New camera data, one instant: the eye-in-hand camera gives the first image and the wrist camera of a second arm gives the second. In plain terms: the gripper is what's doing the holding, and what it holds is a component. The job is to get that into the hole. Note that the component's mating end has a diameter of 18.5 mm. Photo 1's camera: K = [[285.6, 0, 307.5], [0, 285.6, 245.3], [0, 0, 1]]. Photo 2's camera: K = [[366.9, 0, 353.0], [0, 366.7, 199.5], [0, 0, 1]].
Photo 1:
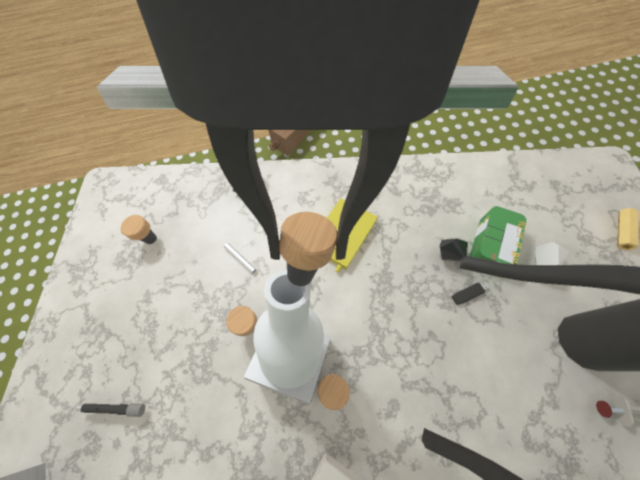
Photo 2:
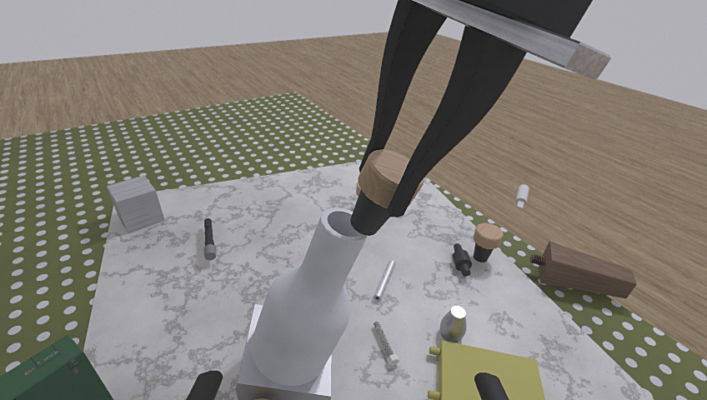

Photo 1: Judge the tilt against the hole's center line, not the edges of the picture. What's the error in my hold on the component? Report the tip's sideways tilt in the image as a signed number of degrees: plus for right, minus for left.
-6°

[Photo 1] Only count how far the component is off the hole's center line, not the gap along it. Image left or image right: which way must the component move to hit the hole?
Image left

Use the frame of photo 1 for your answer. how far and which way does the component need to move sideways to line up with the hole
6.6 mm left

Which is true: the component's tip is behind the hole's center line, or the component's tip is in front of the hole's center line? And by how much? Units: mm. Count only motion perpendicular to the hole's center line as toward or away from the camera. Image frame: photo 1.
behind, 5.4 mm
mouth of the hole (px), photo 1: (287, 288)
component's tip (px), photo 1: (300, 275)
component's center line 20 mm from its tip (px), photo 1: (305, 252)
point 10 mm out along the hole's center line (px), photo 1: (287, 278)
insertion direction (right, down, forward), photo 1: [-0.04, 0.63, 0.77]
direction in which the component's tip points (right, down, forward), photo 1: [-0.14, 0.63, 0.77]
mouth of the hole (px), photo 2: (345, 223)
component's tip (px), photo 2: (363, 224)
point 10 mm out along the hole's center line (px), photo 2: (352, 208)
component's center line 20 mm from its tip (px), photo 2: (381, 194)
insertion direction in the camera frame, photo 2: [-0.34, 0.78, 0.53]
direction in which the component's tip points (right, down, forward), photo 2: [-0.38, 0.71, 0.60]
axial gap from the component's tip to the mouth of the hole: 5.4 mm
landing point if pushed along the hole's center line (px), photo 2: (359, 232)
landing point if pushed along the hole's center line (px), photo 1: (299, 280)
